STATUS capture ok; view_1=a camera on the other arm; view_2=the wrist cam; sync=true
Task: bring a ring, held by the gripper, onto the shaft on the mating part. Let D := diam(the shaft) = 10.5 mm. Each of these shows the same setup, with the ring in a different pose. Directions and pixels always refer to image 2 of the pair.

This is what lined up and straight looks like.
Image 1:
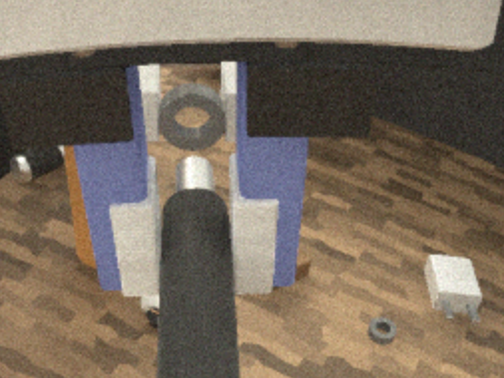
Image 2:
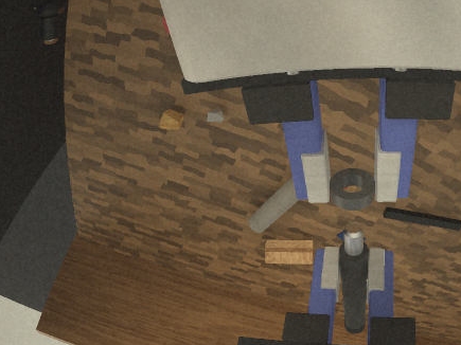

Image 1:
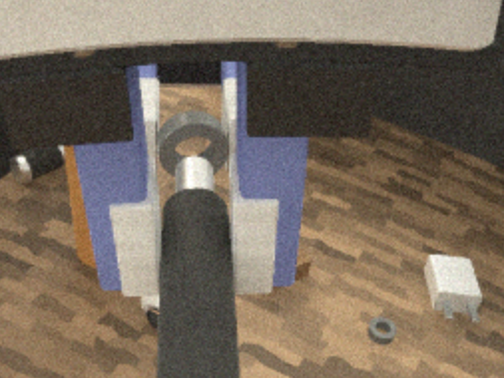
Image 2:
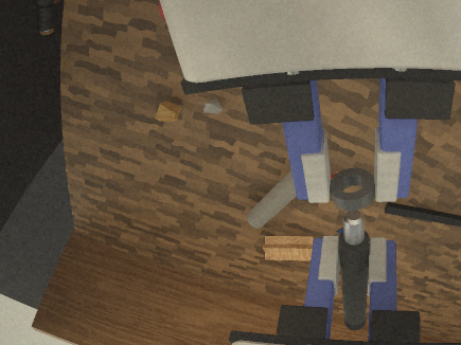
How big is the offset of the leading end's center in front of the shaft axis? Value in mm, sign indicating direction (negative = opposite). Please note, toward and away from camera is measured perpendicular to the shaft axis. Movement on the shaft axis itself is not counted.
-2.4

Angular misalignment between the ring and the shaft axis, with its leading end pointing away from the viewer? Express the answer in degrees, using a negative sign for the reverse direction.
1

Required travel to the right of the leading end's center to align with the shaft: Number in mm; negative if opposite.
-0.4
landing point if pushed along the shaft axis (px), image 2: [354, 210]
